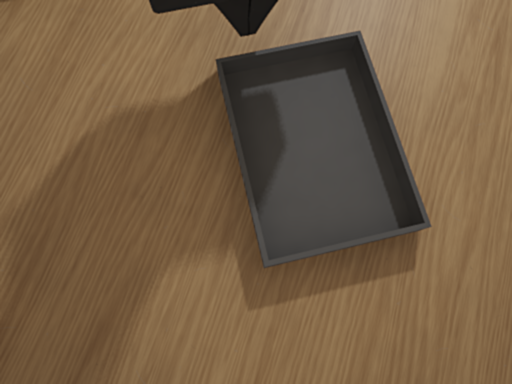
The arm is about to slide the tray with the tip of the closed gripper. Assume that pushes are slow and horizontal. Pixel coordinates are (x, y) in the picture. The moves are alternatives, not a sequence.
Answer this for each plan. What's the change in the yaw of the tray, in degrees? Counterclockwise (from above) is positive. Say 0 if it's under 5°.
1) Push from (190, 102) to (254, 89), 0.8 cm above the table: -16
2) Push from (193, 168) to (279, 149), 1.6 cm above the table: 0
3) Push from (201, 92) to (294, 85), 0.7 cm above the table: -30
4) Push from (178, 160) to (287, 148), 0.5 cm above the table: 0
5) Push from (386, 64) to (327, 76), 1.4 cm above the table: 18
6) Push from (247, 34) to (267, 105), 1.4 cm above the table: 7
